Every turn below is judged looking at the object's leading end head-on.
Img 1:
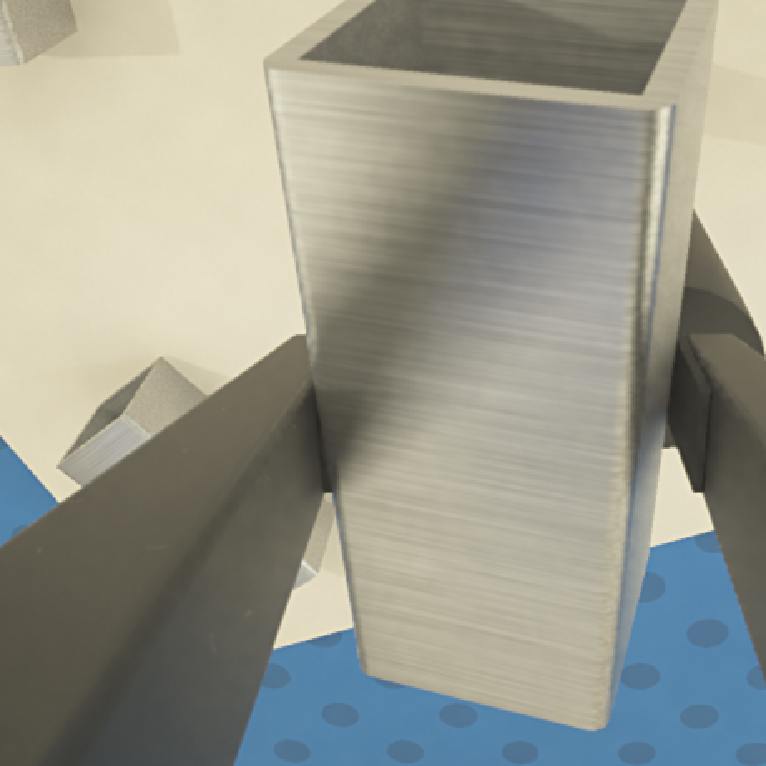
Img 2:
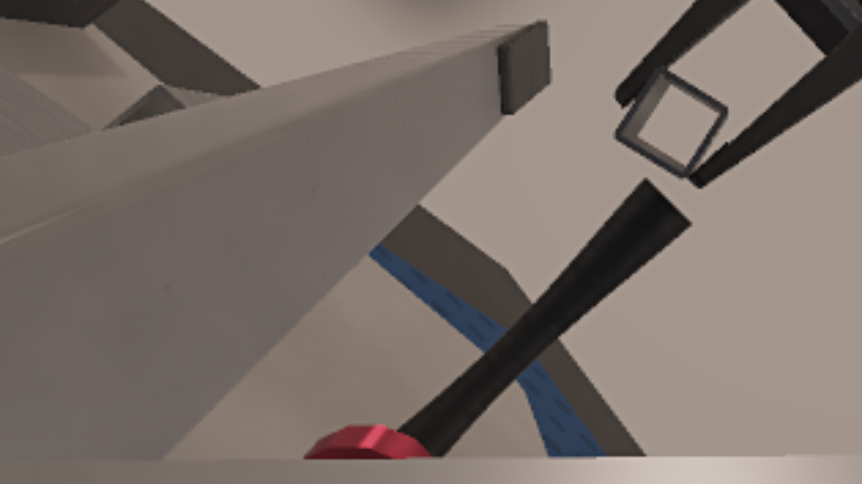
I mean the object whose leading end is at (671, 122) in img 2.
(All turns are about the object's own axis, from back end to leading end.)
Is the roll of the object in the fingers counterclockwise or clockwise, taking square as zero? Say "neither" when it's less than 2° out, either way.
counterclockwise
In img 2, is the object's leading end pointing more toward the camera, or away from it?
toward
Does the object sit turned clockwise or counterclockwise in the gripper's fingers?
counterclockwise
